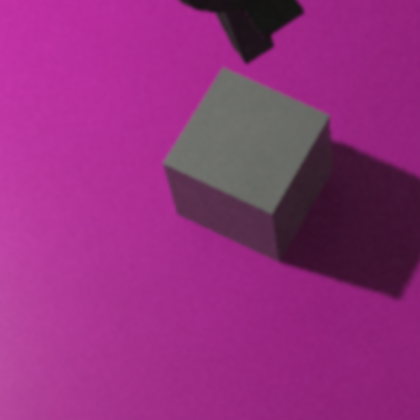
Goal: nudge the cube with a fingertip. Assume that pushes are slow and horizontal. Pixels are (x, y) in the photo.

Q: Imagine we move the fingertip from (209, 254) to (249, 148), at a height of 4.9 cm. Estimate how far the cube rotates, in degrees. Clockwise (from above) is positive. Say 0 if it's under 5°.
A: 0
